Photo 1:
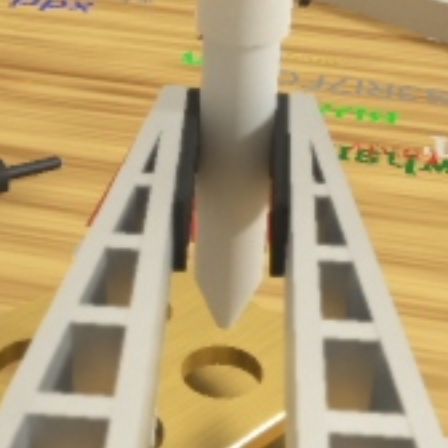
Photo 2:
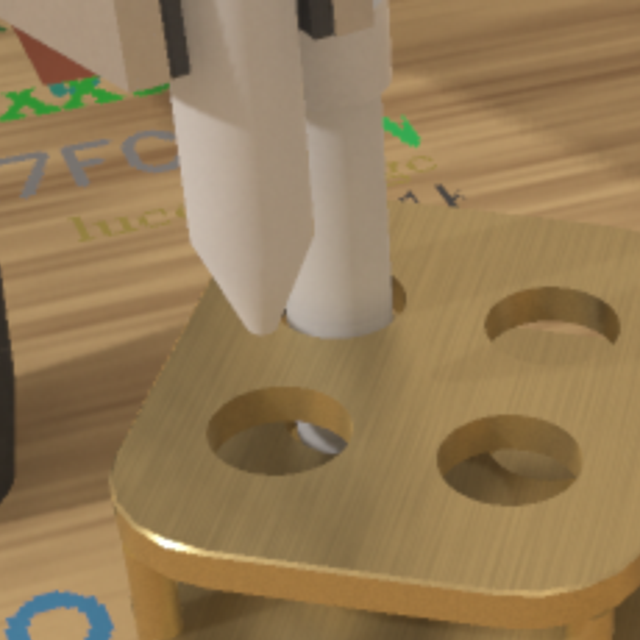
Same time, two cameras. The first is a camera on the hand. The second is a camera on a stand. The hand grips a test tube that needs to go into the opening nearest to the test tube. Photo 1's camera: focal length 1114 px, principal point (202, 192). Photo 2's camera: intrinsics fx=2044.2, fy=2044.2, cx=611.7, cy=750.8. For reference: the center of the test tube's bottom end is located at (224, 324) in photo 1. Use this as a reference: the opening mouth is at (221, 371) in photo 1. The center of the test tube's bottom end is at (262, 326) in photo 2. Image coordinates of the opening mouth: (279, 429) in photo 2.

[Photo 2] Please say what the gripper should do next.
Move the test tube 1.4 mm toward the camera. Then push it straight in.
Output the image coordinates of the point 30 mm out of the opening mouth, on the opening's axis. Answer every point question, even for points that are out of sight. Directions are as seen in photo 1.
(229, 236)
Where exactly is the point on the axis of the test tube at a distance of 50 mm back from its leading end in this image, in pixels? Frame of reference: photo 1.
(239, 70)
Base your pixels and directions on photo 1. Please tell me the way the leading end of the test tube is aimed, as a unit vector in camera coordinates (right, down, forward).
[-0.04, 0.86, 0.50]
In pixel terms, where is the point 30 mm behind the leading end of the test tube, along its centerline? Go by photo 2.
(233, 52)
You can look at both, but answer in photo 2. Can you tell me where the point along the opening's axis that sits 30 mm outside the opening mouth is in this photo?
(253, 178)
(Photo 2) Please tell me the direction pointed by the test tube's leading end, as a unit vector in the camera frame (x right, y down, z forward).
[-0.03, 0.69, 0.72]
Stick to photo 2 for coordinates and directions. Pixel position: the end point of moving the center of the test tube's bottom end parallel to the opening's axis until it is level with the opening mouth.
(272, 422)
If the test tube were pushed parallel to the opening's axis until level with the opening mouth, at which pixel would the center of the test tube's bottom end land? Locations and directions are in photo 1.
(221, 376)
